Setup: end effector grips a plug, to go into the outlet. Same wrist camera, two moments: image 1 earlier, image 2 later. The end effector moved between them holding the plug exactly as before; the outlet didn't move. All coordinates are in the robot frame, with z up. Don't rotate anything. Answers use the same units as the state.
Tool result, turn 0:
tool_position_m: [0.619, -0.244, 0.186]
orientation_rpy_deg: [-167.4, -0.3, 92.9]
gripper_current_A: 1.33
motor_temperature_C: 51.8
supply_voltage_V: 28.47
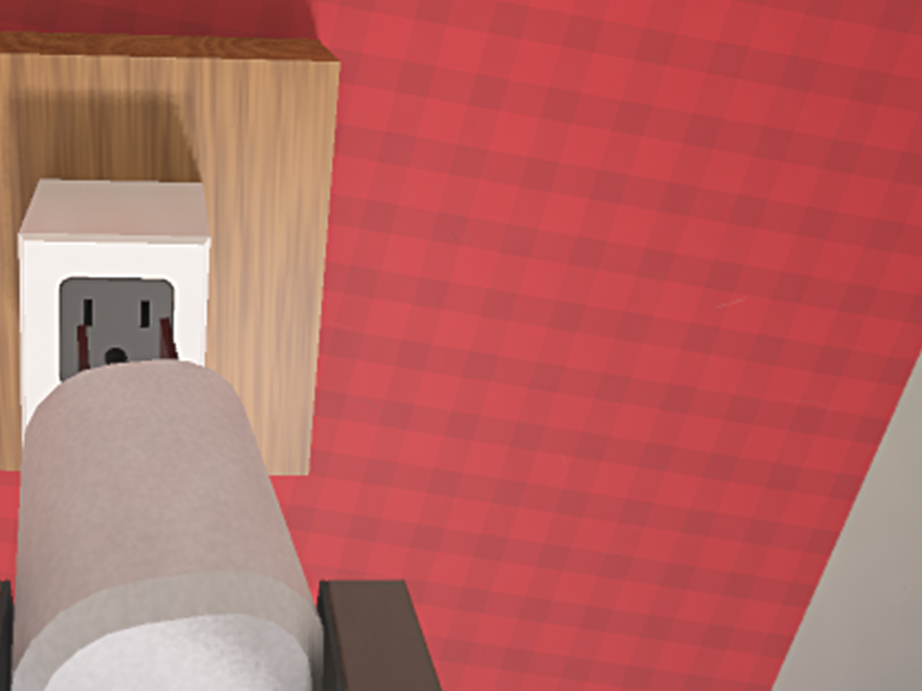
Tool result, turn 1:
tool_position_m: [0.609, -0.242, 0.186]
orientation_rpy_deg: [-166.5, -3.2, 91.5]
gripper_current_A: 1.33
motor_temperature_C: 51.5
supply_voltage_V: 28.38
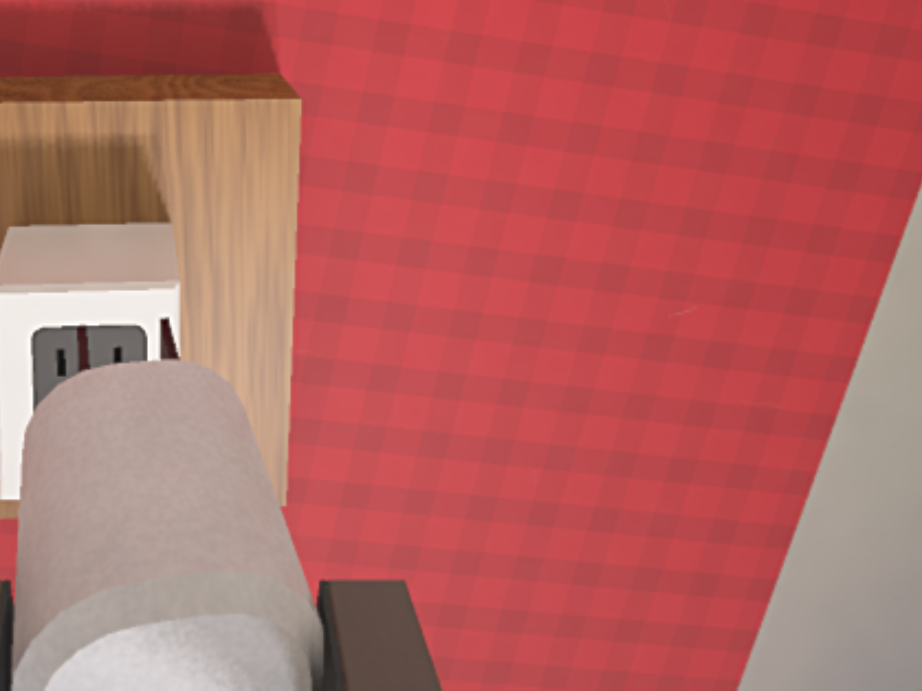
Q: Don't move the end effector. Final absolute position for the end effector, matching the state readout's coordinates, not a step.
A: [0.609, -0.242, 0.186]
